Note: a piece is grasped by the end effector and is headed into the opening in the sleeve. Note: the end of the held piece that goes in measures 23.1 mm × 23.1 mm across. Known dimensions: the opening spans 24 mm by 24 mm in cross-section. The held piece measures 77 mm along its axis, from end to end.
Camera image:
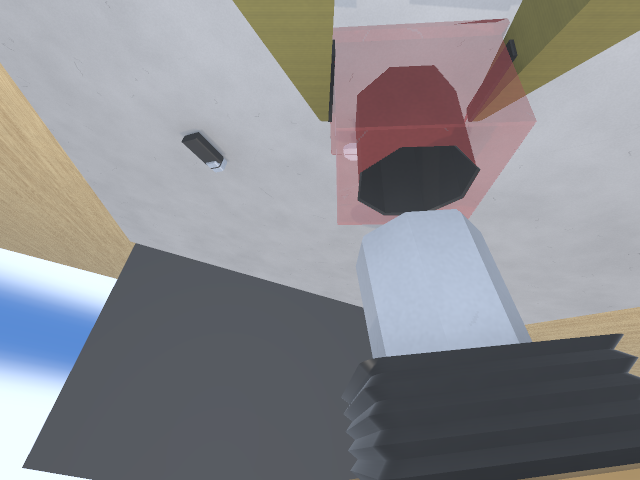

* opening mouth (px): (414, 186)
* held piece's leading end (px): (413, 245)
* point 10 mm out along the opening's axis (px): (420, 224)
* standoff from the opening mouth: 15.1 mm
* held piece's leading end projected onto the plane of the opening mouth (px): (405, 184)
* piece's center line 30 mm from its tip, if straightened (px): (437, 414)
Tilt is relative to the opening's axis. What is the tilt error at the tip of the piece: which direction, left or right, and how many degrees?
Left, 8°
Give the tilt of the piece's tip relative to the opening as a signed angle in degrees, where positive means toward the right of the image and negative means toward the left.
-8°
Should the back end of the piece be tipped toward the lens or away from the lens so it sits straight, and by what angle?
Away from the lens, 5°
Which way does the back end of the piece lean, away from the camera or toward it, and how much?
Toward the camera, 5 degrees.
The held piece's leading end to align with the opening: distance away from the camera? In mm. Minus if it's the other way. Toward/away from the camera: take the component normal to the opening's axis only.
1.3
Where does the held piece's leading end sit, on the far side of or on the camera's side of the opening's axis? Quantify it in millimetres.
camera's side, 1.3 mm
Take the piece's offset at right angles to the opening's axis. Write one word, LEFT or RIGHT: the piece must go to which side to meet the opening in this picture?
RIGHT
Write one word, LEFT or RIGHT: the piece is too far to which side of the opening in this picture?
LEFT
